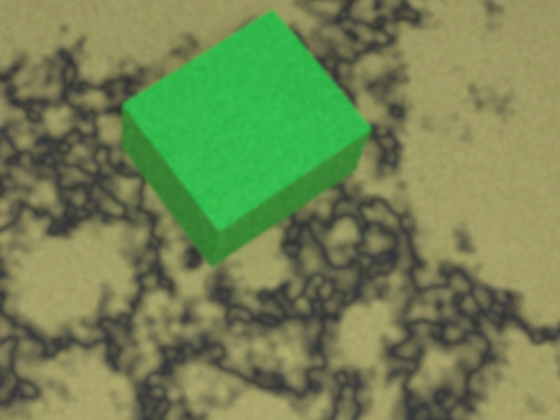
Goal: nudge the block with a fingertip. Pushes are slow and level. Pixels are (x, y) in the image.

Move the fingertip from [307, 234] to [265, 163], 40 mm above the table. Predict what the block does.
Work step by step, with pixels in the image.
In the image, it goes mostly up.
The center of mass is at [242, 138]. Projected to the push's height, it's at [245, 121].
The push's line passes through the center of mass.
Pushing up, through the center of mass, slides it with almost no turn.
Answer: It slides along with almost no turn.
